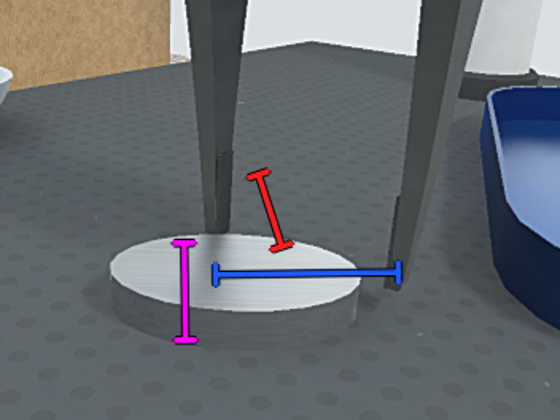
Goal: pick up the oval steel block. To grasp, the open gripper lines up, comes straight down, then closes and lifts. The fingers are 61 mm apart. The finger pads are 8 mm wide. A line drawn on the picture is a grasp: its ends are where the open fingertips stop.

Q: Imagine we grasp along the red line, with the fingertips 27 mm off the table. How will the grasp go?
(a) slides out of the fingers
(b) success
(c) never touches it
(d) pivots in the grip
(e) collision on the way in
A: c
